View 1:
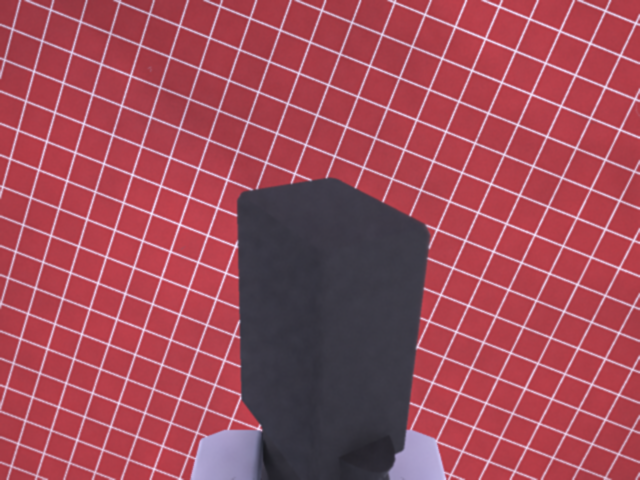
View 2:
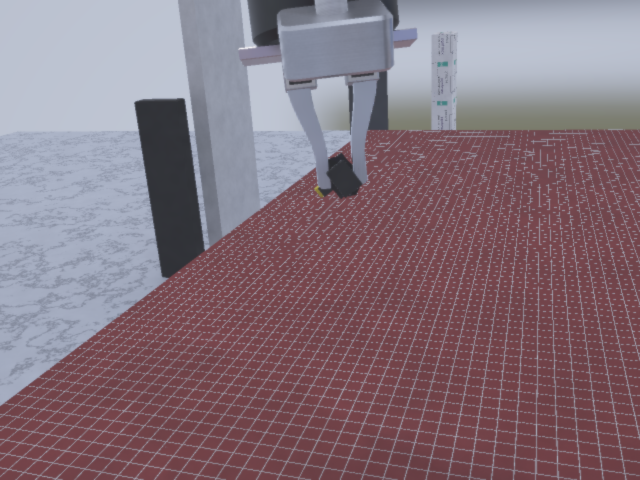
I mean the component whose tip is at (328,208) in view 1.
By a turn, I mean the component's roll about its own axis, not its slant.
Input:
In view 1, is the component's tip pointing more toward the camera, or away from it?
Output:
Toward
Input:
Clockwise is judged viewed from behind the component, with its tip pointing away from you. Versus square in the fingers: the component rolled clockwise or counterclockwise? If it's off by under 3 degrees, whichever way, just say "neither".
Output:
Clockwise
